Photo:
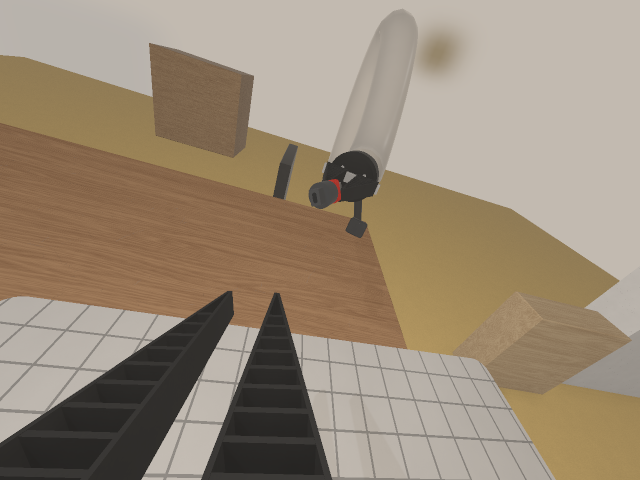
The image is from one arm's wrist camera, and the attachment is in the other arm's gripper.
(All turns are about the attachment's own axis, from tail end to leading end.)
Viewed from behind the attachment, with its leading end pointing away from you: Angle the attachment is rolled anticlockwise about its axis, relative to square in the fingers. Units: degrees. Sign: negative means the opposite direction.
-31

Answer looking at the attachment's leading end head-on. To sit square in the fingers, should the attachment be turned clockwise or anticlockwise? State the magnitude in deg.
clockwise, 31°
